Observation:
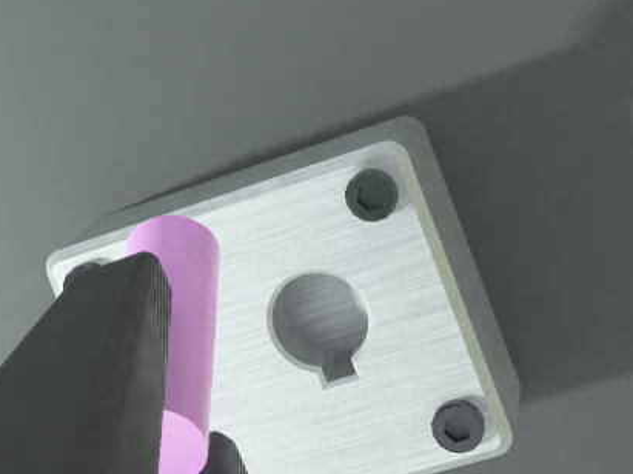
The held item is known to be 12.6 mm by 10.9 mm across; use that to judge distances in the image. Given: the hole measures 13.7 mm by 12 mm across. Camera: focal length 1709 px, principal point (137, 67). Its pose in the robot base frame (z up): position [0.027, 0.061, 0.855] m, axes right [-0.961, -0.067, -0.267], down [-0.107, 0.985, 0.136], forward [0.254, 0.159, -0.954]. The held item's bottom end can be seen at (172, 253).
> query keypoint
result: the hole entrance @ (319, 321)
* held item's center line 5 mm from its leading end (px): (169, 281)
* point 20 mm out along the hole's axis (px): (289, 370)
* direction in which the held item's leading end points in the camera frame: [0.08, -0.54, 0.84]

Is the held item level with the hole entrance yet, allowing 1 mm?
no
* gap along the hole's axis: 19 mm
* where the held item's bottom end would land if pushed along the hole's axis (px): (211, 216)

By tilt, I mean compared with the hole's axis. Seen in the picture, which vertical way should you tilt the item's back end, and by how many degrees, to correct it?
Up, 24.4°

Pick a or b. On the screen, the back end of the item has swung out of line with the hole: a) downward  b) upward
a

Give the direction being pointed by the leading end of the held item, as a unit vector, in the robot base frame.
[0.19, -0.40, -0.90]

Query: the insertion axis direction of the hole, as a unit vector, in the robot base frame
[0.00, 0.00, -1.00]

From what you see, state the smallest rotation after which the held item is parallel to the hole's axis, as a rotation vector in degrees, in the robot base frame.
[24, 11, 0]

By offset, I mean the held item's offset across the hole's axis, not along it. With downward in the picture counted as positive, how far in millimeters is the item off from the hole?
-12 mm

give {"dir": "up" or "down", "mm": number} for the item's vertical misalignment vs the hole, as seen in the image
{"dir": "up", "mm": 12}

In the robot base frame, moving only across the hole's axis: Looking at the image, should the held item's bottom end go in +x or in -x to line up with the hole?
-x

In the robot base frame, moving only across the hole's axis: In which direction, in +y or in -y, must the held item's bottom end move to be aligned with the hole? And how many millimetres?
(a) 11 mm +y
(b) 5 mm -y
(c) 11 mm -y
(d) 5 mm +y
a
